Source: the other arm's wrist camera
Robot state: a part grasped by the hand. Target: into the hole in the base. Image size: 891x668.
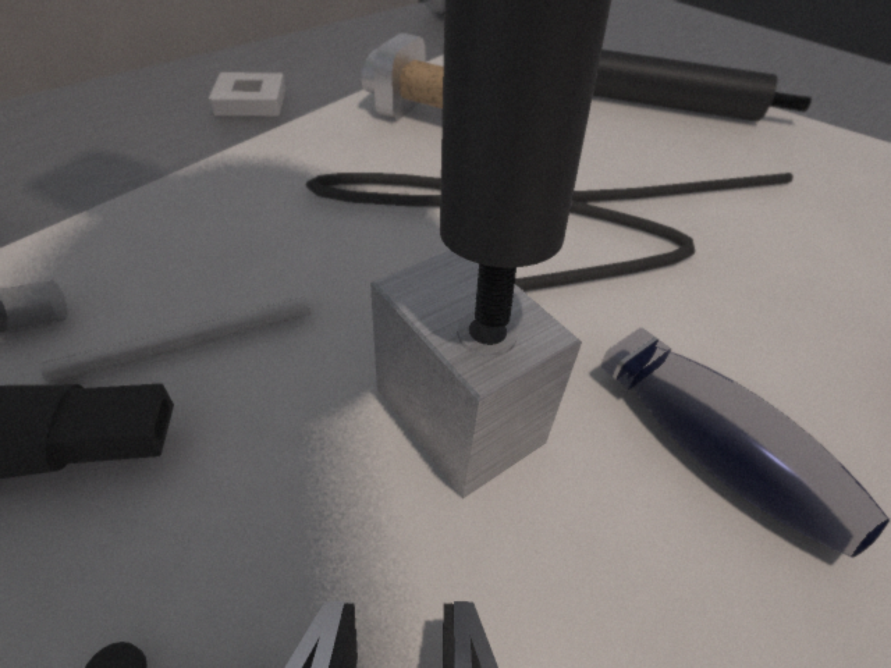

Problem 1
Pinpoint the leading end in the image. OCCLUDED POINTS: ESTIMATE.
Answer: (492, 318)
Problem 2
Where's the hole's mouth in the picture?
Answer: (487, 330)
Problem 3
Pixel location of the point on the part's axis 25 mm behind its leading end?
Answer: (503, 216)
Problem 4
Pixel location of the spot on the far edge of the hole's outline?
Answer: (490, 317)
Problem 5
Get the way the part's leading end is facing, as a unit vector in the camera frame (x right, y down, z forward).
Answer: [-0.03, 0.75, 0.66]
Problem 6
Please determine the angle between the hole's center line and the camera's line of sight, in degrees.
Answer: 44
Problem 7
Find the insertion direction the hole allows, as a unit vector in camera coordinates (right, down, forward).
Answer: [-0.05, 0.68, 0.73]
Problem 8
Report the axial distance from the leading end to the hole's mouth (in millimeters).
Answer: 1
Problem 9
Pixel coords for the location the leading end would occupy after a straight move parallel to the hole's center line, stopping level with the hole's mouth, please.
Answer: (491, 322)
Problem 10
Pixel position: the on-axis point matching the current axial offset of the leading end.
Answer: (488, 326)
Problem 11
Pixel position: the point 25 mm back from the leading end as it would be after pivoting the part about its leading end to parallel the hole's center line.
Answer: (508, 223)
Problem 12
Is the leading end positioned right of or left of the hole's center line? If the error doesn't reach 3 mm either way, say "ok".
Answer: ok
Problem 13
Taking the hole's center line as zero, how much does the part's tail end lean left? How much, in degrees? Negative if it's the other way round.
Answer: +3
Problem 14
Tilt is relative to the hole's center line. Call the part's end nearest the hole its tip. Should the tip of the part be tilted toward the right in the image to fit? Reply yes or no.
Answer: no
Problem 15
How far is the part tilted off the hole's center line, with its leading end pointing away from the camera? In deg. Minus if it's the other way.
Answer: -5
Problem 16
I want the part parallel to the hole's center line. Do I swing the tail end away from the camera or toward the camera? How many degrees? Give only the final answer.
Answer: 5 deg toward
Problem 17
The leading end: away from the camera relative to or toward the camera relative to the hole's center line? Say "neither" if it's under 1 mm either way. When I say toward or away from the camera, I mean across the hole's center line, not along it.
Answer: away
